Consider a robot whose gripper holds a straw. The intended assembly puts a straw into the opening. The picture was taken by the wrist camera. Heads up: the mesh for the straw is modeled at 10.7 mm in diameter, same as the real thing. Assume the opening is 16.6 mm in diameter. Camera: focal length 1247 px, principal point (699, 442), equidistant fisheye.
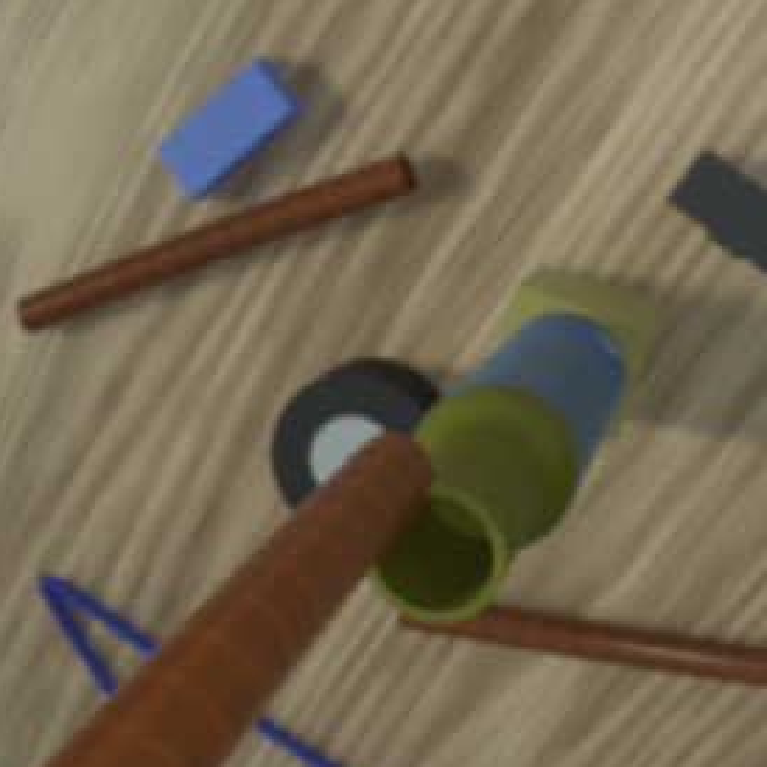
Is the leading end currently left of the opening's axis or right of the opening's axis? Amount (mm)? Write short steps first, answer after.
Leading end at (393, 472), opening at (432, 554)
Gap along the axis ≈ 0.3 mm
Pushed straight in, it lands at (394, 471)
Its miss has a component of 32.5 px left
Scale that way ≈ 7.35 px/mm
Offset = 32.5 / 7.35 = 4.4 mm
=> left, 4.4 mm
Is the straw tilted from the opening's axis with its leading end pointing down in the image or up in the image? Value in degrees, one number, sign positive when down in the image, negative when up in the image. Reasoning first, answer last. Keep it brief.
Leading end at (393, 472)
50 mm back along its center line: (249, 634)
If it were straight, that would be at (249, 623)
The difference has a component of 11.5 px down in the image
At about 10.0 px/mm, that's 11.5 / 10.0 = 1.2 mm
Its tail end leans asin(1.2 / 50) = 1° that way, so its leading end points up in the image
=> -1
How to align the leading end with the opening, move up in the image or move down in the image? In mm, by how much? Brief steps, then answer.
Leading end at (393, 472), opening at (432, 554)
Gap along the axis ≈ 0.3 mm
Pushed straight in, it lands at (394, 471)
Its miss has a component of 81.9 px up in the image
Scale that way ≈ 7.33 px/mm
Offset = 81.9 / 7.33 = 11.2 mm
=> down, 11.2 mm
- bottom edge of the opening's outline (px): (436, 612)
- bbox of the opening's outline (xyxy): [372, 493, 493, 612]
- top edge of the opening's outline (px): (428, 493)
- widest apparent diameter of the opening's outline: 126 px
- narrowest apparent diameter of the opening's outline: 113 px
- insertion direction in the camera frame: [0.04, -0.26, 0.97]
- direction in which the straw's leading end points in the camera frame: [0.04, -0.28, 0.96]
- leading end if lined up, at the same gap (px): (431, 554)
